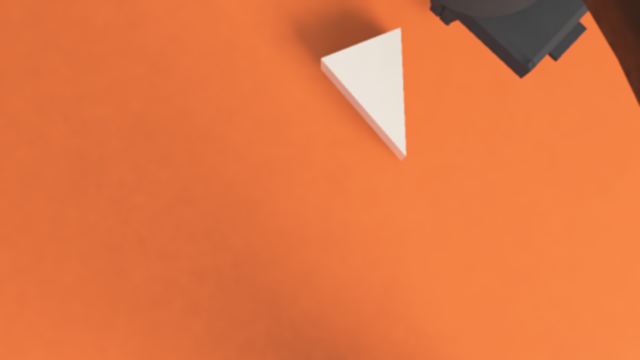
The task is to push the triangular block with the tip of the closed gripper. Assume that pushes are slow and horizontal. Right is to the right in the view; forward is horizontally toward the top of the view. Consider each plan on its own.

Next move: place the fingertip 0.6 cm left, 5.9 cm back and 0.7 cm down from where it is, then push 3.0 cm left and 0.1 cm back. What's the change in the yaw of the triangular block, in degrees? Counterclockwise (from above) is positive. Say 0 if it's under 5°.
-33

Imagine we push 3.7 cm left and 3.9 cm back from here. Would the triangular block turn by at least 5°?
Yes.

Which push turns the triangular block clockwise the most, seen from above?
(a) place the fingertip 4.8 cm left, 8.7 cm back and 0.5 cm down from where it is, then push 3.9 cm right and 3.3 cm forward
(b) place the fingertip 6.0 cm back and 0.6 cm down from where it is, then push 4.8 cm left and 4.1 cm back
(b)

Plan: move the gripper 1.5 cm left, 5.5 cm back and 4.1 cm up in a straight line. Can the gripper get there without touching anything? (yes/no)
yes

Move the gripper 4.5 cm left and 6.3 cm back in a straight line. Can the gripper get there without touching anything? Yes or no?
No

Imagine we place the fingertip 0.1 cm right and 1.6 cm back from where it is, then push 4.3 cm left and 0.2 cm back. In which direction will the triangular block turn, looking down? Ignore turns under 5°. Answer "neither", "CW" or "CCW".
CCW

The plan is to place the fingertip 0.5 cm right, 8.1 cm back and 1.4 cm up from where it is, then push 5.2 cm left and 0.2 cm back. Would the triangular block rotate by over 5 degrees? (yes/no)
yes

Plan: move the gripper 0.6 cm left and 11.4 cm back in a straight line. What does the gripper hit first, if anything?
Nothing

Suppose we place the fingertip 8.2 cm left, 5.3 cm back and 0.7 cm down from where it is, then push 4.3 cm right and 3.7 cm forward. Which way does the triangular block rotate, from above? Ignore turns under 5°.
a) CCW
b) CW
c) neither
b

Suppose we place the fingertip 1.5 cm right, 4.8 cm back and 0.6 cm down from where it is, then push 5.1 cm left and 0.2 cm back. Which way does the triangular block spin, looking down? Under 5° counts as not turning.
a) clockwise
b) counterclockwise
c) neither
a

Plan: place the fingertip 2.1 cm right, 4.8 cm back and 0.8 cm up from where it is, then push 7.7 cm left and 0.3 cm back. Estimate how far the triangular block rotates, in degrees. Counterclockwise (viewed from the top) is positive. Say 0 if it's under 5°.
-48
